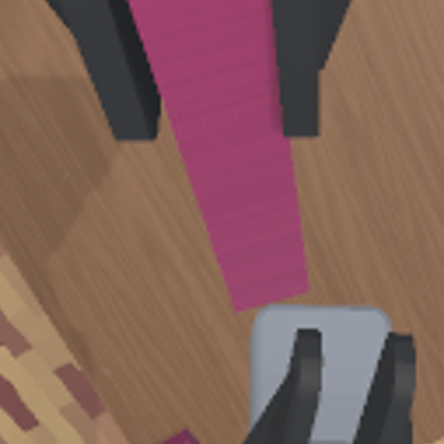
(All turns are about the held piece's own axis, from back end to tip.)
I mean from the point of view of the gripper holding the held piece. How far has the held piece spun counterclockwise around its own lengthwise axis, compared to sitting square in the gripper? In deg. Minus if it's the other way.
+15
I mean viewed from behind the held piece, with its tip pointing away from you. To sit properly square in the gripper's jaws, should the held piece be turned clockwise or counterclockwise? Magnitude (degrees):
15° clockwise
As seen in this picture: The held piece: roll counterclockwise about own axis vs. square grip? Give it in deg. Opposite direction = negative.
+15
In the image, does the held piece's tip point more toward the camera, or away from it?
Away
